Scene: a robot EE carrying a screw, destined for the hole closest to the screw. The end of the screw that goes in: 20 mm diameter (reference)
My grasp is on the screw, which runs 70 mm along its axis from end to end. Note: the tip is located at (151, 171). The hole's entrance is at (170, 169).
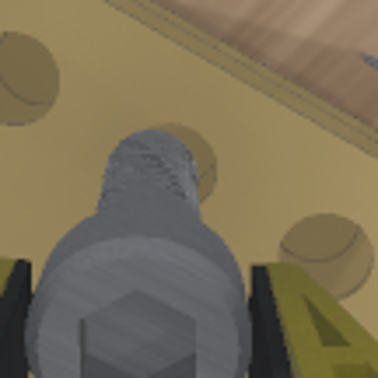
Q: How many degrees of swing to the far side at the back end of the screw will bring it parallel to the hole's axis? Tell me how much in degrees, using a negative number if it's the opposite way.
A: -1

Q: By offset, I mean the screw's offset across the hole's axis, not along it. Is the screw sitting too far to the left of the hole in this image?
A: Yes

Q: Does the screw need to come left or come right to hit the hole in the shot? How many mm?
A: Right, 3.7 mm
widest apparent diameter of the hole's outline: 95 px
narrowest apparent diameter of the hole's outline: 90 px
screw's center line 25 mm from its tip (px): (148, 216)

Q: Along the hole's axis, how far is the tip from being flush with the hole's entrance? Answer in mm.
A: Can't tell exactly at this size: roughly 0 to 10 mm. A closer look would help.
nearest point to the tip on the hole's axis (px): (168, 175)
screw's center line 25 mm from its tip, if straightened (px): (137, 210)
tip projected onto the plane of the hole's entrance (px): (153, 166)
